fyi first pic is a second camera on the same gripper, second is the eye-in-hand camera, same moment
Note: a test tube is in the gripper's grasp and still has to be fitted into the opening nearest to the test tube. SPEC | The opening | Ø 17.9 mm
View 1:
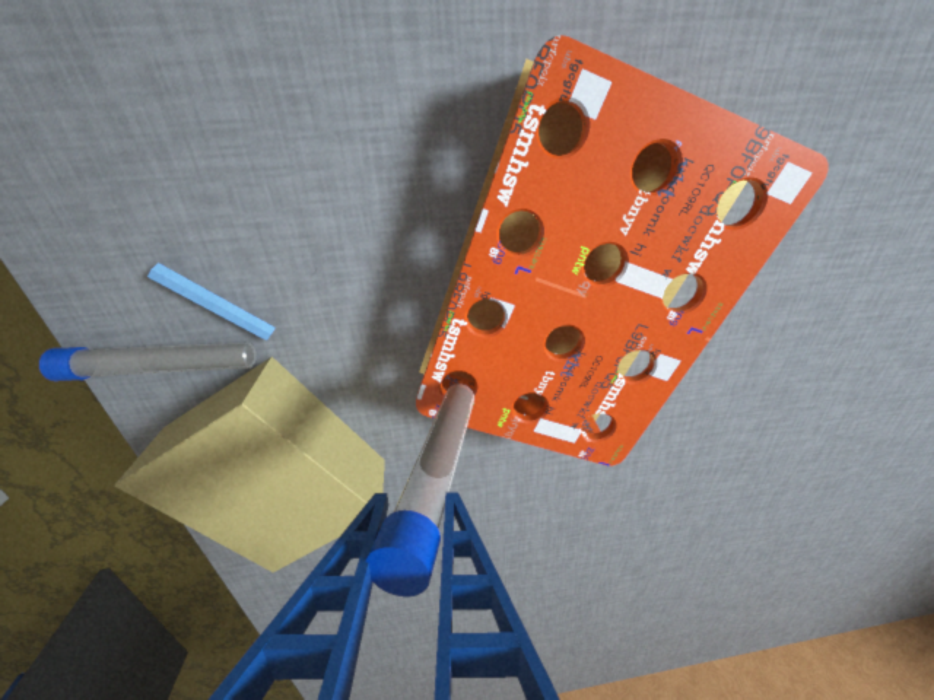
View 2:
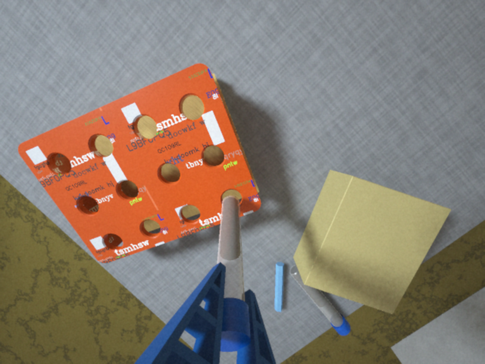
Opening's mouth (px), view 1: [458, 387]
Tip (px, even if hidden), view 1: [460, 396]
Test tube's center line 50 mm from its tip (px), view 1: [437, 461]
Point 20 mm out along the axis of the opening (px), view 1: [458, 410]
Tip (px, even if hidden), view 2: [230, 202]
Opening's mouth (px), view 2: [231, 199]
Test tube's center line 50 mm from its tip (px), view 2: [230, 250]
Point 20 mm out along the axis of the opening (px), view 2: [230, 209]
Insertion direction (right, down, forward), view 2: [0.00, -0.29, 0.96]
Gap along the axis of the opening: 7.4 mm
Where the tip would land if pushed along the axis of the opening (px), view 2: [231, 198]
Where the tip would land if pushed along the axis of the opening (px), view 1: [460, 387]
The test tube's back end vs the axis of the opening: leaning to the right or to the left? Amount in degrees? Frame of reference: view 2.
Right, 3.2 deg
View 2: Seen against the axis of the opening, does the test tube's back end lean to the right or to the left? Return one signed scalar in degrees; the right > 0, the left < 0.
3.2
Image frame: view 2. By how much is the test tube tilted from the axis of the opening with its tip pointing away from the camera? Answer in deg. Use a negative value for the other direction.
-10.8
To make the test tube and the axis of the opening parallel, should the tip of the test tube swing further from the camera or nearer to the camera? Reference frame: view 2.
Further
